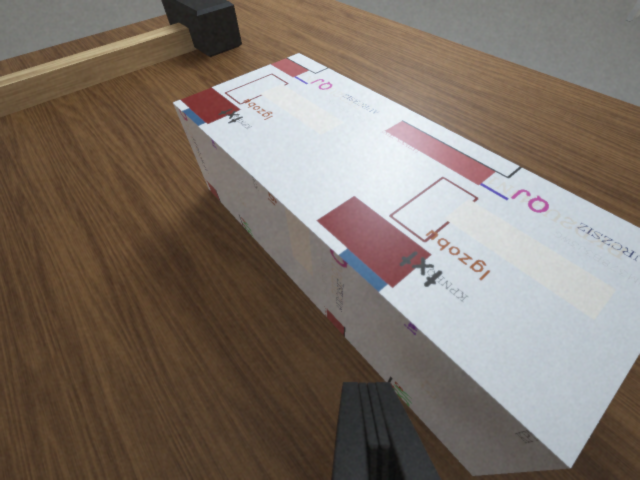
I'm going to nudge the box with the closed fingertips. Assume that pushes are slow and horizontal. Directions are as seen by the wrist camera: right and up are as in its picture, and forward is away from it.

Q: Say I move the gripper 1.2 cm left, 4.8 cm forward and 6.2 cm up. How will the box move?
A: It slides along with almost no turn.

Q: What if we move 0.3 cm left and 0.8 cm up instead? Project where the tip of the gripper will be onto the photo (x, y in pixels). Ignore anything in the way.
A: (355, 392)

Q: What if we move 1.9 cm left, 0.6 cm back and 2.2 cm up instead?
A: (300, 350)

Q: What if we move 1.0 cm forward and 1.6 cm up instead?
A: (361, 352)
